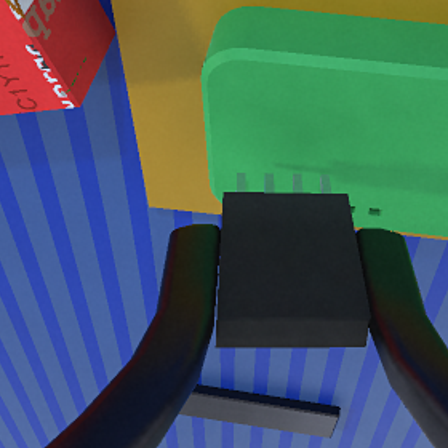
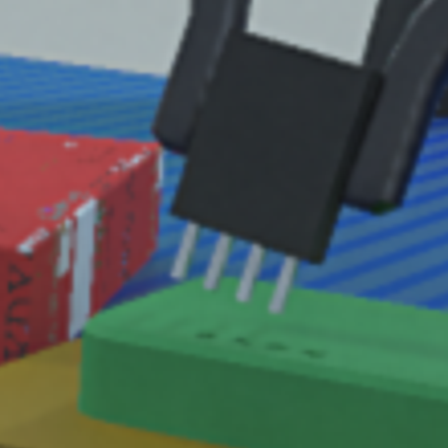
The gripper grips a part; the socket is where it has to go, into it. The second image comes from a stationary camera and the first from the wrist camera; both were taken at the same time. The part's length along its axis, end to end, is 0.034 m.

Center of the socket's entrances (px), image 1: x=336, y=208
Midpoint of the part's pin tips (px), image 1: x=282, y=176
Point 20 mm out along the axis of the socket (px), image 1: x=328, y=304
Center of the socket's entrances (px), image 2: x=259, y=343
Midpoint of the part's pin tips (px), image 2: x=226, y=295
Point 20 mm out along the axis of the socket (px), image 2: x=273, y=189
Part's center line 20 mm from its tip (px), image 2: x=274, y=152
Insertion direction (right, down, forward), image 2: [-0.06, 0.96, 0.28]
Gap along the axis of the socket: 2.9 mm
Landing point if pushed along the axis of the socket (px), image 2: x=224, y=315
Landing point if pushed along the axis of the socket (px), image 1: x=284, y=164
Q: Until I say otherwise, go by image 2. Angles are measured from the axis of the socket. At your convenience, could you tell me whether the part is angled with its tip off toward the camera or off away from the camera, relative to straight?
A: Toward
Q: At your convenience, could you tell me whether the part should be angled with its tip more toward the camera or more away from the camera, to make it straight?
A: Away
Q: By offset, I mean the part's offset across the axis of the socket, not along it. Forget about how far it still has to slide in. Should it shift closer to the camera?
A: Yes
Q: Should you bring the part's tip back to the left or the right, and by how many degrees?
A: The right, 14°
